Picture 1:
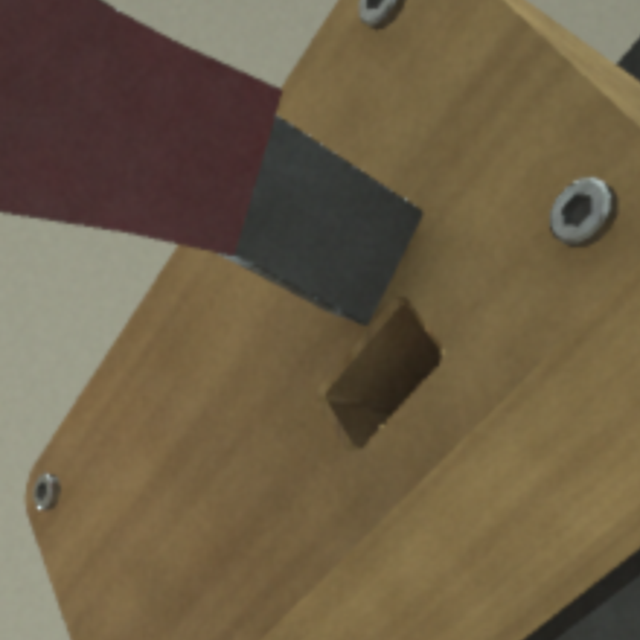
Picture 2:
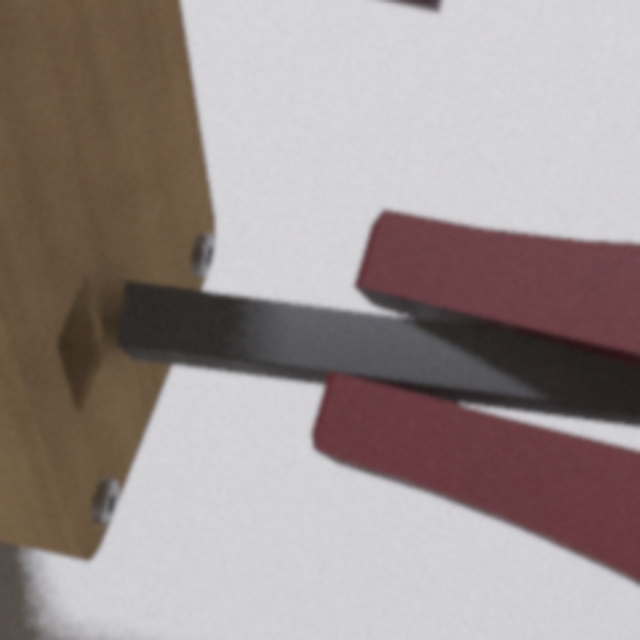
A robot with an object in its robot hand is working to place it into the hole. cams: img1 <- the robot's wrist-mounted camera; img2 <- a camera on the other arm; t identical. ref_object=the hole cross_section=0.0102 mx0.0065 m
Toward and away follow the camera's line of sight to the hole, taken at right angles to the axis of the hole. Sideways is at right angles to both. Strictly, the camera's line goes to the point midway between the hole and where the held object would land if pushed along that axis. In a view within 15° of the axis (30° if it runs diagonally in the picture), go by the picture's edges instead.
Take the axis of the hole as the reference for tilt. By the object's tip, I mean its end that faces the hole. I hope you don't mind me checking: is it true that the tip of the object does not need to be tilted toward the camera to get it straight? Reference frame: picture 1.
Yes

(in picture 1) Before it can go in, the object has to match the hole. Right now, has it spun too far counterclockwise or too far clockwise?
counterclockwise

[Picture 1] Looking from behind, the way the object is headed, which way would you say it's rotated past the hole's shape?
Counterclockwise.

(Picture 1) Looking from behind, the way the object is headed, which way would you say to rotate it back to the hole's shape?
Clockwise.

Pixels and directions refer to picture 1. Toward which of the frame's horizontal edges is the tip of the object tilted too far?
Toward the bottom edge

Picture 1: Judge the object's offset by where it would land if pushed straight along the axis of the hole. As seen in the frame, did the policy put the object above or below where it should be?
Above

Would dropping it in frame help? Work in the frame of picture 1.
Yes

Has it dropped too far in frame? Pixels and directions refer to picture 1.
No

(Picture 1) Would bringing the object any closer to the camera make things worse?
No

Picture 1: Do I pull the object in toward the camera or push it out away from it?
Pull it in toward the camera, 3.8 mm.
